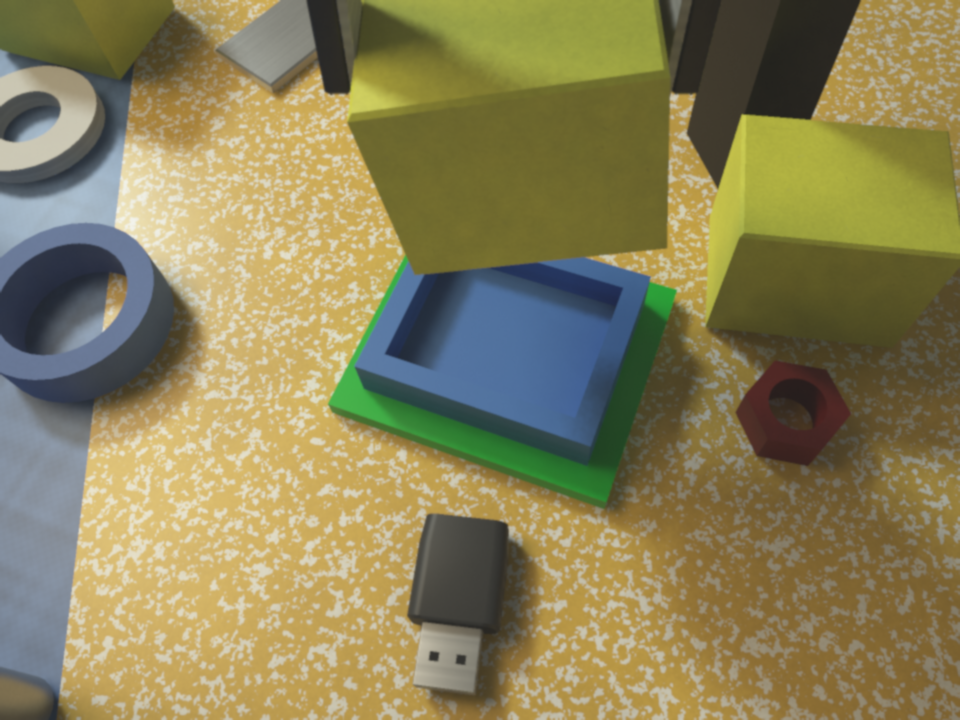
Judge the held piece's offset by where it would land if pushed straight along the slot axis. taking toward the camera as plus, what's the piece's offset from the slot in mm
-3.9 mm

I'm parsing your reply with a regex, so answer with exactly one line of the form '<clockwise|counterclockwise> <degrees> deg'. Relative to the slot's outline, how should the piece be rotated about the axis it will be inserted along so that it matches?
clockwise 22 deg

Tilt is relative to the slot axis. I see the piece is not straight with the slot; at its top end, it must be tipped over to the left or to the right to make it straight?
It must be tipped to the right.

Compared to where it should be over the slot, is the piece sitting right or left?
right

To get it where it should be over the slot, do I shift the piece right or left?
left

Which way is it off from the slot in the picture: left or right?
Right

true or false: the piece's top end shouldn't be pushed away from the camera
true

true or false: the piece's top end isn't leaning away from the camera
false

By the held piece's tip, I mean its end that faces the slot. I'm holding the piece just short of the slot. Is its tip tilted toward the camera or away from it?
Toward the camera.
